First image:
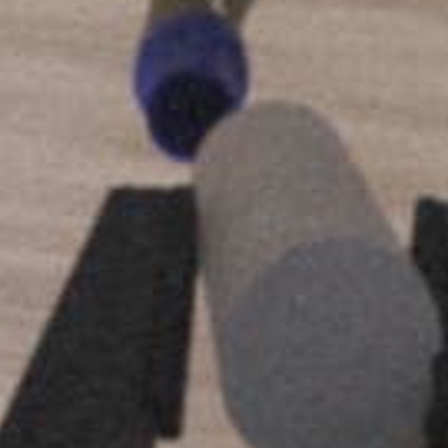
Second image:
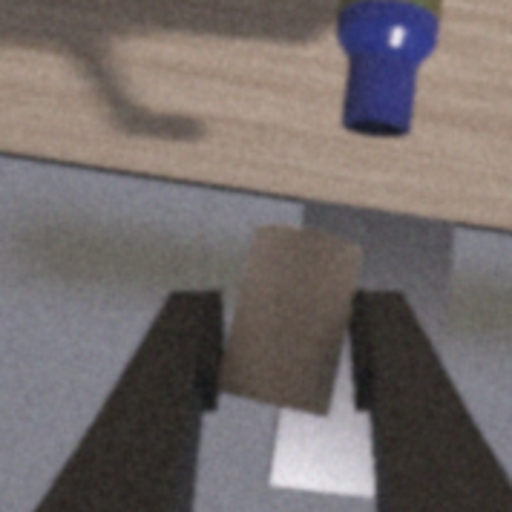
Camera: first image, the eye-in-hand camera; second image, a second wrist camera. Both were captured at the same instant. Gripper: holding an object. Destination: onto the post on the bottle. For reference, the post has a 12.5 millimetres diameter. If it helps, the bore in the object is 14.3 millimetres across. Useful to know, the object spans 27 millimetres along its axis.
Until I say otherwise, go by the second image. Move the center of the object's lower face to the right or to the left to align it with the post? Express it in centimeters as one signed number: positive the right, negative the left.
0.89

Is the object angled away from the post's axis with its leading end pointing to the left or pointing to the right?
right

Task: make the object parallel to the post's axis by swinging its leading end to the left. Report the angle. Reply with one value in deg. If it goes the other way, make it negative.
5

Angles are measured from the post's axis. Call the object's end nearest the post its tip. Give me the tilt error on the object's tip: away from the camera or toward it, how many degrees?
Away from the camera, 5°
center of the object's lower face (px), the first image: (271, 183)
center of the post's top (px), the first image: (191, 115)
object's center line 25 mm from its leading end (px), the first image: (325, 337)
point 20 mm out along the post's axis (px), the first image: (191, 178)
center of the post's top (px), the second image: (375, 128)
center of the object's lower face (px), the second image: (308, 240)
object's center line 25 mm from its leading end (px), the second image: (274, 391)
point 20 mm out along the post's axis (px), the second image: (362, 242)
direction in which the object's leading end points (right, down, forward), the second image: [0.22, -0.94, 0.27]
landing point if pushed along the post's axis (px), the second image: (324, 121)
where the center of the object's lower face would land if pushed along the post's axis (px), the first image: (256, 117)

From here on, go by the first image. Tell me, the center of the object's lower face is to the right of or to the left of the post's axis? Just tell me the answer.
right

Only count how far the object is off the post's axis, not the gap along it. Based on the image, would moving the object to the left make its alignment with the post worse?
No

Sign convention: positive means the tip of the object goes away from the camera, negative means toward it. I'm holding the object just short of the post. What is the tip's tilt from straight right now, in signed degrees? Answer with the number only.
-5

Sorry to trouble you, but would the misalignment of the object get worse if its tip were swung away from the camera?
No
